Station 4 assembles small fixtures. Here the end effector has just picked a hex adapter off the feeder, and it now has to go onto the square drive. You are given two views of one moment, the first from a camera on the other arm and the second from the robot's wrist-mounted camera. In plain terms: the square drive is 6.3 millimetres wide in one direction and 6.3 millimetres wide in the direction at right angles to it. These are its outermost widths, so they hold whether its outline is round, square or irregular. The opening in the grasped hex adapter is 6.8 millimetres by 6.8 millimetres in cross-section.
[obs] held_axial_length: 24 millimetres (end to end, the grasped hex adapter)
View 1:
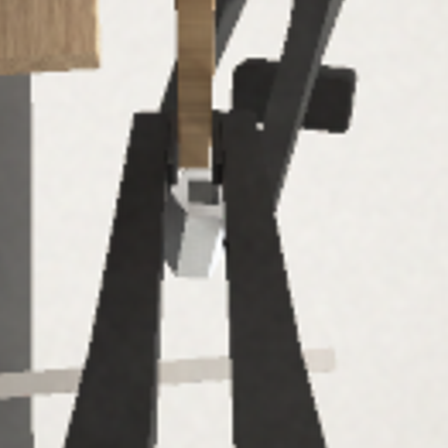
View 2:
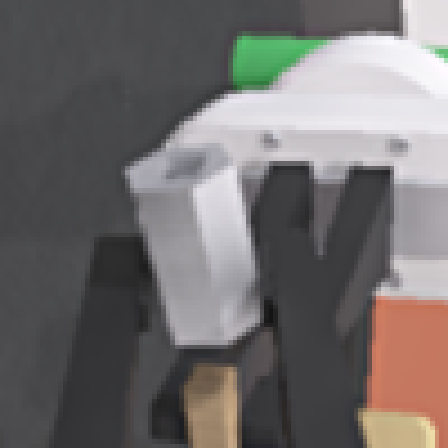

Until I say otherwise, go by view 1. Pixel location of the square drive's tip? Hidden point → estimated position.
x=194, y=159

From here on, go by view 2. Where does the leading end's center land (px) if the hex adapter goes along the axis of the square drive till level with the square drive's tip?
x=221, y=380

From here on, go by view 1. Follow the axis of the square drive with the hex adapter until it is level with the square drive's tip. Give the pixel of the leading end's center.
x=204, y=158

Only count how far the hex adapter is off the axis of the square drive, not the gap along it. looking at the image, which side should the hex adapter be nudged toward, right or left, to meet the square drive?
left

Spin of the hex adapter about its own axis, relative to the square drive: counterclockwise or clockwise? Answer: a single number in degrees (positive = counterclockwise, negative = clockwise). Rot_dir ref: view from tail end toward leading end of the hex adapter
-1

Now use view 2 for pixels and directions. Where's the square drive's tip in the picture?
x=209, y=377

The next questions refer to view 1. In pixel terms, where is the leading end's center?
x=203, y=192

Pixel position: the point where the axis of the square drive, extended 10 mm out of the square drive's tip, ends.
x=194, y=189

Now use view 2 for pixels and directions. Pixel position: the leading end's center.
x=214, y=318

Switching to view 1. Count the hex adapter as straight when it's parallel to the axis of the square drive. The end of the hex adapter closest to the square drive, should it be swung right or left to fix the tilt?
It should be swung left.

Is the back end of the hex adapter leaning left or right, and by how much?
Left, 7°

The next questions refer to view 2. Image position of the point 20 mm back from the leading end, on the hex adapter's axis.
x=185, y=194

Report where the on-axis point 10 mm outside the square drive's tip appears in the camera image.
x=202, y=323
